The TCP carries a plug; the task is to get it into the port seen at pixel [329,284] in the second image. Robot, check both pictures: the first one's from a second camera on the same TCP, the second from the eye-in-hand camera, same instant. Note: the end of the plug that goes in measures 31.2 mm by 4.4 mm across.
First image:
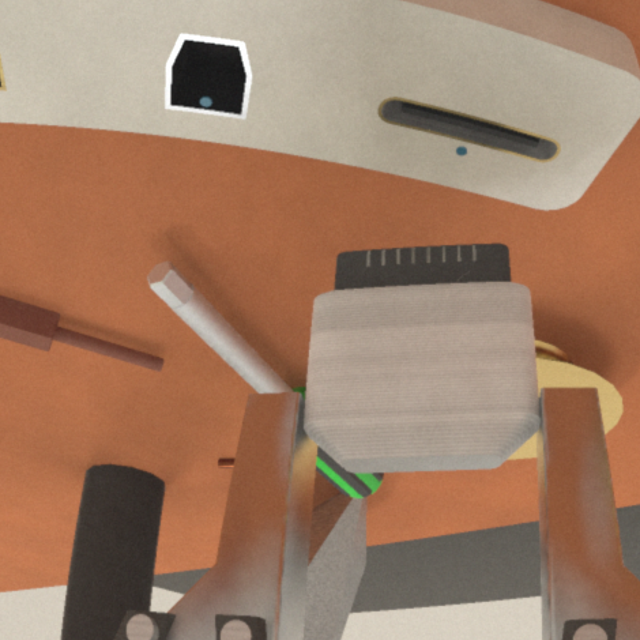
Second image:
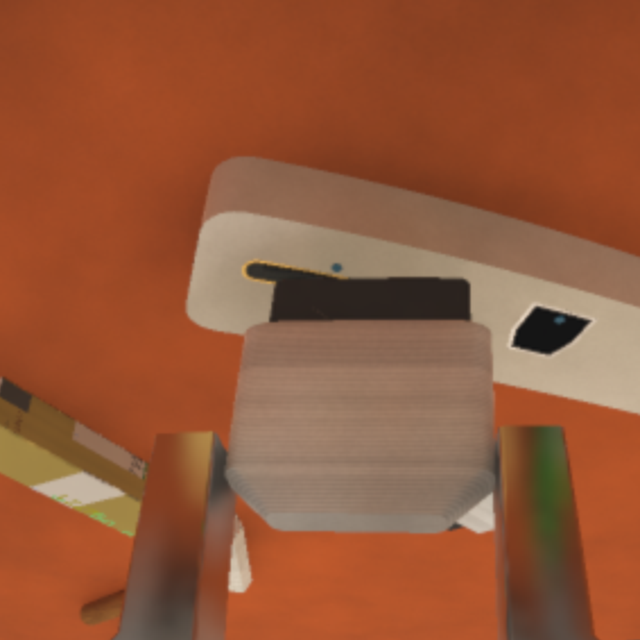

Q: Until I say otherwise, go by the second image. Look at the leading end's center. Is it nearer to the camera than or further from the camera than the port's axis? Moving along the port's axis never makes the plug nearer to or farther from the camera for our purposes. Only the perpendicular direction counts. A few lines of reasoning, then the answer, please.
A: The second image: leading end at [371, 285], port at [329, 284]
The first image: leading end at [422, 253], port at [471, 129]
Let g be the gap along the axis, d the offset away from the second image's camera, and s the offset to the right in the second image
s ≈ 7.2 mm
In the second image it looks -0.2 mm out along the axis: 0.79 g + 0.62 d - 0.02 s = -0.2
In the first image it looks 22.3 mm out along the axis: 0.65 g - 0.76 d - 0.08 s = 22.3
Solving: g = 14.1 mm, d = -18.0 mm
Answer: Nearer
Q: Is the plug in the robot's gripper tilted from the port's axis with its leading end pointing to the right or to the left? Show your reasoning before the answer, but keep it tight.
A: Leading end at [371, 285]
30 mm back along its center line: [360, 452]
If it were straight, that would be at [366, 454]
The difference has a component of 6.0 px to the left
At about 7.13 px/mm, that's 6.0 / 7.13 = 0.8 mm
Its back end leans asin(0.8 / 30) = 2° that way, so its leading end points to the right
Answer: Right
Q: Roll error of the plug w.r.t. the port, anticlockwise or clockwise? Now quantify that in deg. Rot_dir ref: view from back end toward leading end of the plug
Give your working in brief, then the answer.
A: Across its leading end, its midline runs from [276, 287] to [468, 285]
Matched to the port, that would run from [276, 264] to [461, 307]
So it's rolled about 22° anticlockwise
Answer: 22° anticlockwise
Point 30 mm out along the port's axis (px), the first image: [473, 260]
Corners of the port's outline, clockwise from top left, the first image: [387, 97], [560, 143], [548, 162], [379, 118]
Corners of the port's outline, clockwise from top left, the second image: [248, 260], [413, 292], [404, 307], [244, 276]
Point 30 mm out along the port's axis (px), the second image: [320, 425]
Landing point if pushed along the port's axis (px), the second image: [373, 220]
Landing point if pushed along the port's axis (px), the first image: [424, 197]
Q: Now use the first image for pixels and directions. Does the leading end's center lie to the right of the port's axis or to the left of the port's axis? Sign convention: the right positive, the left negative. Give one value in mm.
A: -8.3
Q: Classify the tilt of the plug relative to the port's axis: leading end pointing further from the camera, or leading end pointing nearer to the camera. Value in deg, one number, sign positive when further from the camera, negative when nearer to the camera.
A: -1
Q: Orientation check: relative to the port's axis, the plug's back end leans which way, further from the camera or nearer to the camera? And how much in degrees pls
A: 1° further
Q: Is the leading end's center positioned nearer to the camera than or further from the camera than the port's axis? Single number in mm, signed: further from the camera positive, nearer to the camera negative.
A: 17.7
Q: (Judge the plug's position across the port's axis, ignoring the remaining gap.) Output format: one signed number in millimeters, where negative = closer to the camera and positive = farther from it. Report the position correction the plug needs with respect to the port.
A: -17.7
